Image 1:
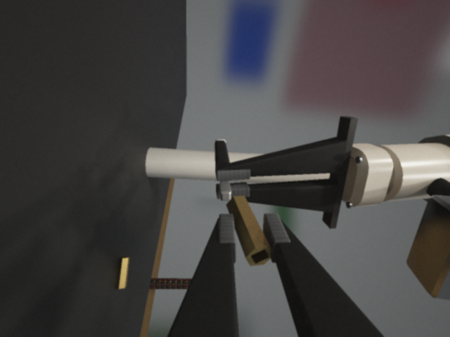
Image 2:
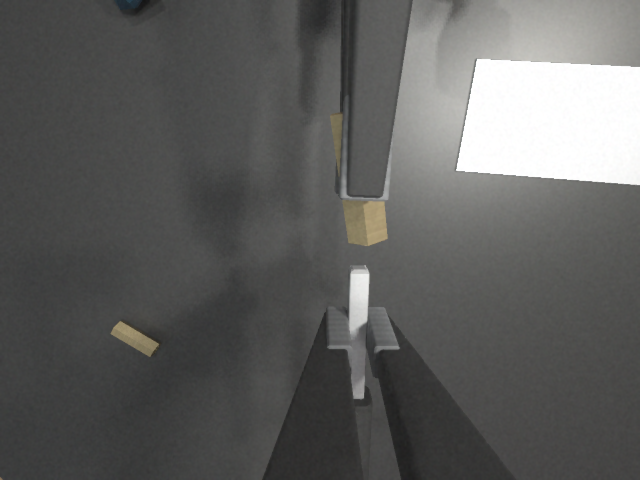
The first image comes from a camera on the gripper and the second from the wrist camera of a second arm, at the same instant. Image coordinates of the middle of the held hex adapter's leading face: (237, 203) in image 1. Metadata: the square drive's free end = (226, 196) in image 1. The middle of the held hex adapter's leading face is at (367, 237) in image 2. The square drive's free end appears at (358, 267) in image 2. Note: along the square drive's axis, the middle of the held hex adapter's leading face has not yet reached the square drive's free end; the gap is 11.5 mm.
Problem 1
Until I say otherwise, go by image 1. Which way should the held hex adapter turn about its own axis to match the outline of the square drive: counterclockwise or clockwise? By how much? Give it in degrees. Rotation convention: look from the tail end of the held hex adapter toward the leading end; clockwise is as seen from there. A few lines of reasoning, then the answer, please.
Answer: Across its leading end, its midline runs from (227, 208) to (246, 199)
Matched to the square drive, that would run from (227, 205) to (246, 202)
So it's rolled about 23° counterclockwise
So: 23° clockwise
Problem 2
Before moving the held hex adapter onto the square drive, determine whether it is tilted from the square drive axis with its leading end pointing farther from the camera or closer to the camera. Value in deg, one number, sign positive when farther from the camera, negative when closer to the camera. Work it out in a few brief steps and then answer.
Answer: Leading end at (237, 203)
30 mm back along its center line: (255, 246)
If it were straight, that would be at (243, 238)
The difference has a component of 10.8 px farther from the camera
At about 1.84 px/mm, that's 10.8 / 1.84 = 5.9 mm
Its tail end leans asin(5.9 / 30) = 11° that way, so its leading end points closer to the camera
So: -11
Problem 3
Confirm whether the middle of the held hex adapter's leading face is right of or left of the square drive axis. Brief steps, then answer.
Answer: Leading end at (237, 203), square drive at (226, 196)
Gap along the axis ≈ 11.5 mm
Pushed straight on, it lands at (235, 194)
Its miss has a component of 9.5 px right
Scale that way ≈ 1.64 px/mm
Offset = 9.5 / 1.64 = 5.8 mm
So: right
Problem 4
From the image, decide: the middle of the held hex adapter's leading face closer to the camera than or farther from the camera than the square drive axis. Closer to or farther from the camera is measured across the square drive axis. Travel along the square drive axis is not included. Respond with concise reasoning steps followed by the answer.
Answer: Image 1: leading end at (237, 203), square drive at (226, 196)
Image 2: leading end at (367, 237), square drive at (358, 267)
Let g be the gap along the axis, d the offset away from image 1's camera, and s the offset to the right in image 1
s ≈ 5.8 mm
In image 1 it looks 4.5 mm out along the axis: 0.47 g + 0.88 d - 0.04 s = 4.5
In image 2 it looks 9.2 mm out along the axis: 0.95 g - 0.08 d - 0.31 s = 9.2
Solving: g = 11.5 mm, d = -0.8 mm
So: closer
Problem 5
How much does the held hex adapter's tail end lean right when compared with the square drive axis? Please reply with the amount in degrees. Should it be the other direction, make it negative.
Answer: 9
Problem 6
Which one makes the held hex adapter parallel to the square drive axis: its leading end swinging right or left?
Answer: right
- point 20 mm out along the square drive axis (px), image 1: (228, 214)
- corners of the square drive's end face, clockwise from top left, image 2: (350, 264), (365, 264), (368, 270), (351, 270)
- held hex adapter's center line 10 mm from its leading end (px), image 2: (364, 205)
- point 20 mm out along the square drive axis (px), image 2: (361, 206)
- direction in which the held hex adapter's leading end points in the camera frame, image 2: [0.17, 0.90, 0.41]
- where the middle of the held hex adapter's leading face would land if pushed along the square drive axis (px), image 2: (366, 273)
